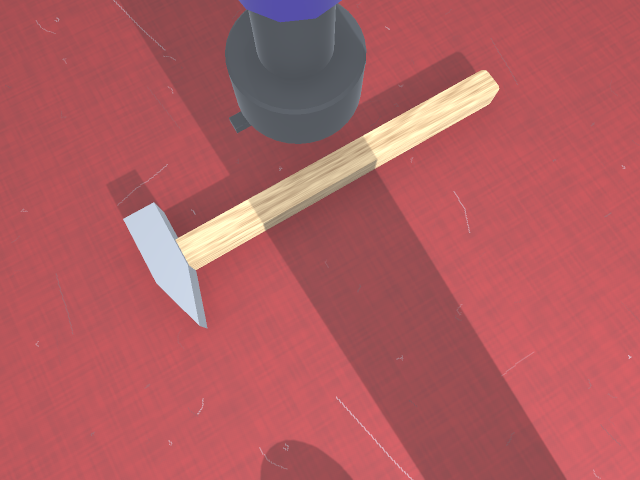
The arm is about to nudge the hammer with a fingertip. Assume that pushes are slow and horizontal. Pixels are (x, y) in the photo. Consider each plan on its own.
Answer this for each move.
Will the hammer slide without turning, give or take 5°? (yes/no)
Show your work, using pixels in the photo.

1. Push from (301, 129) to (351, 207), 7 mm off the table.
Center of mass: (197, 243)
Looking along the push, its line passes 102 mm left of the center of mass.
Pushing on the left turns it clockwise.
Answer: no

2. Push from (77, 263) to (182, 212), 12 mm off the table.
Center of mass: (197, 243)
Looking along the push, its line passes 24 mm left of the center of mass.
Pushing on the left turns it clockwise.
Answer: no

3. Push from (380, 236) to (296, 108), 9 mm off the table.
Center of mass: (197, 243)
Looking along the push, its line passes 107 mm right of the center of mass.
Pushing on the right turns it counterclockwise.
Answer: no

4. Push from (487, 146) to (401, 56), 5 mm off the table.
Center of mass: (197, 243)
Looking along the push, its line passes 202 mm right of the center of mass.
Pushing on the right turns it counterclockwise.
Answer: no

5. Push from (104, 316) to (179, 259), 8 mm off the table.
Center of mass: (197, 243)
Looking along the push, its line passes 1 mm right of the center of mass.
That leaves almost no lever to turn it.
Answer: yes

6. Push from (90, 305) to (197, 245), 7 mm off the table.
Center of mass: (197, 243)
The line of the push goes through the center of mass.
That leaves almost no lever to turn it.
Answer: yes
